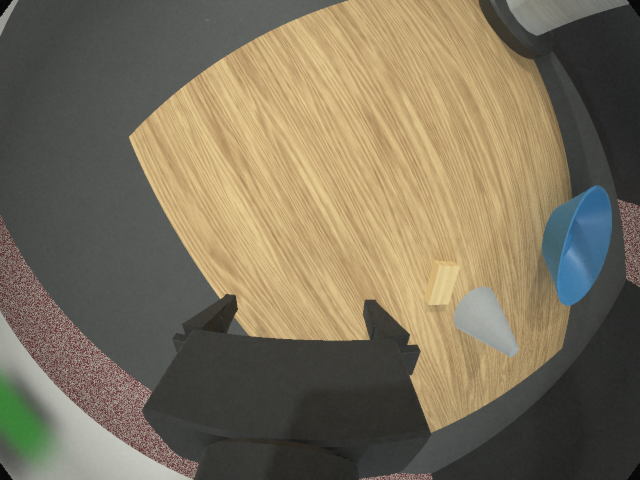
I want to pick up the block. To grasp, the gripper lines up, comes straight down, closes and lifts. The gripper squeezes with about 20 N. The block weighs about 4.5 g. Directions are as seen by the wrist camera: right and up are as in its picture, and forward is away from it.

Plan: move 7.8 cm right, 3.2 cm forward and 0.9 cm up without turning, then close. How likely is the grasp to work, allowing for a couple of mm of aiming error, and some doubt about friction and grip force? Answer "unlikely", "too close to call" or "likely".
unlikely

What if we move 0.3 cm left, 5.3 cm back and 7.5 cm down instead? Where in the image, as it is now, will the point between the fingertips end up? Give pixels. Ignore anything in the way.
[290, 452]

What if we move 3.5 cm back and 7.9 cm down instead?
[298, 436]

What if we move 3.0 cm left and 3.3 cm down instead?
[257, 350]

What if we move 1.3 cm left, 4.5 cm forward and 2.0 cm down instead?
[288, 314]

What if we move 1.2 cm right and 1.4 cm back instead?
[318, 312]

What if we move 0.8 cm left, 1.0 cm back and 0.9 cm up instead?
[283, 295]
